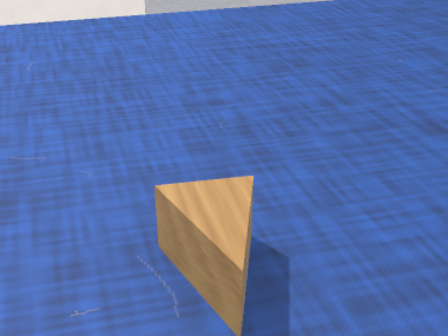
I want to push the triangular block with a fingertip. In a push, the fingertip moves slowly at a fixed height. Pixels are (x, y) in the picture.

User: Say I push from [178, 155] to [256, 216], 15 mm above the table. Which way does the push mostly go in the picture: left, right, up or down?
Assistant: right

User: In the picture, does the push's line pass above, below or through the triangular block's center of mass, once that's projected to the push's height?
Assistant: Above it

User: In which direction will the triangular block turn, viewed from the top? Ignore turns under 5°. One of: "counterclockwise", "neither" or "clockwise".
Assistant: clockwise
